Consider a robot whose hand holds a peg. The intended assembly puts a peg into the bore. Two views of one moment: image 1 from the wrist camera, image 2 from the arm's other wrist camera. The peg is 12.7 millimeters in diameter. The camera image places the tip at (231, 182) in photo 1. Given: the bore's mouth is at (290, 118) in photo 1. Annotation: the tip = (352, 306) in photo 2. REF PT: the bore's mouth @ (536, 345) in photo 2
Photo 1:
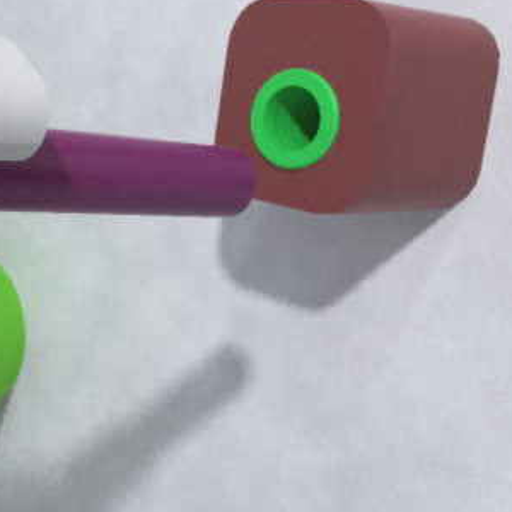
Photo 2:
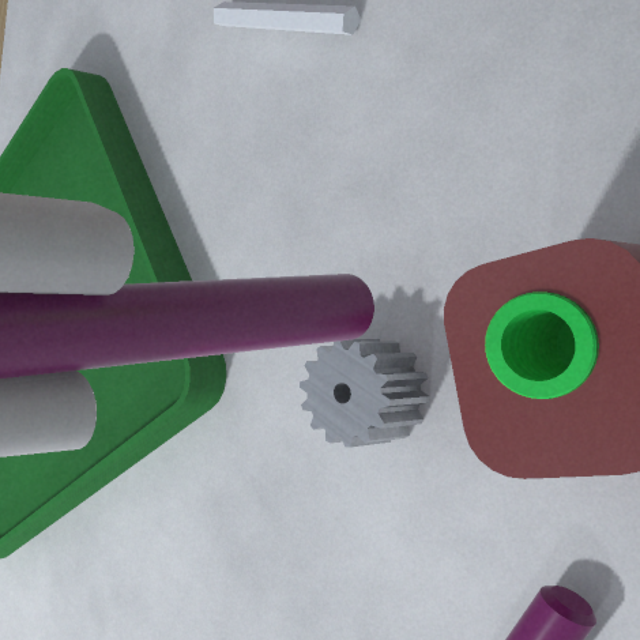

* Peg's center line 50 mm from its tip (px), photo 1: (22, 168)
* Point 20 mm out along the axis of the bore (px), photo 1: (228, 115)
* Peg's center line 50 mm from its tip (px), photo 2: (145, 322)
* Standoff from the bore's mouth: 35.2 mm
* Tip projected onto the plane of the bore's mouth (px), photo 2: (455, 308)
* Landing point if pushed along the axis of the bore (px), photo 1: (347, 181)
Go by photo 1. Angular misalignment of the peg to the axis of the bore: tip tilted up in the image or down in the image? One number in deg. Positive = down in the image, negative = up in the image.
2.9
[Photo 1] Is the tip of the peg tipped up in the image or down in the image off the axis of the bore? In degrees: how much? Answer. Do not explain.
Down, 2.9°
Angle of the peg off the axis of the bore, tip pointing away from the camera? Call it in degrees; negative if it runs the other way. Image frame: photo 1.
3.1
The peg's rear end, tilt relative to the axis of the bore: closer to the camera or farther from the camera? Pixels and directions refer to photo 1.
Closer
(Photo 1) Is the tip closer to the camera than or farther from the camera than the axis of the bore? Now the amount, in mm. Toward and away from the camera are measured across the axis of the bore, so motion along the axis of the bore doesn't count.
Closer, 13.6 mm
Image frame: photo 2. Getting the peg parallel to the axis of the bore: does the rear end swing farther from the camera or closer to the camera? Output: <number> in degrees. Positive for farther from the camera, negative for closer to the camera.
-2.0
